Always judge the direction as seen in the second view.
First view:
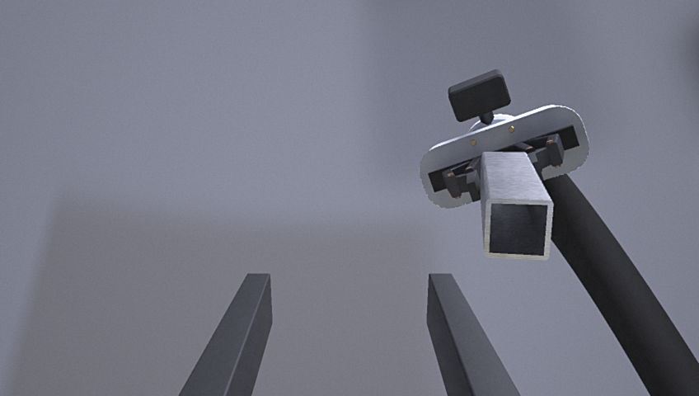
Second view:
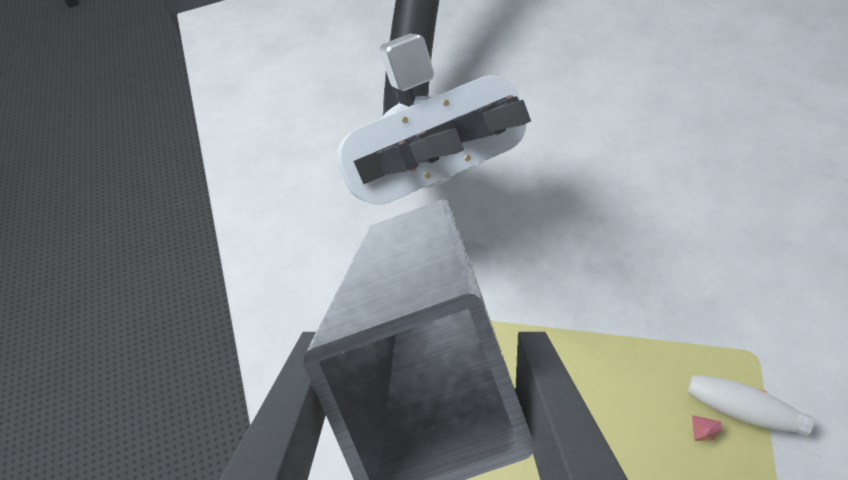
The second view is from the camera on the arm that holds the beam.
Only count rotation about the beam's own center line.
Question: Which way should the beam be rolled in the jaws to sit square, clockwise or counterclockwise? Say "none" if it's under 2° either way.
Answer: clockwise
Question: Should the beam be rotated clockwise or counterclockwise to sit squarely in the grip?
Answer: clockwise
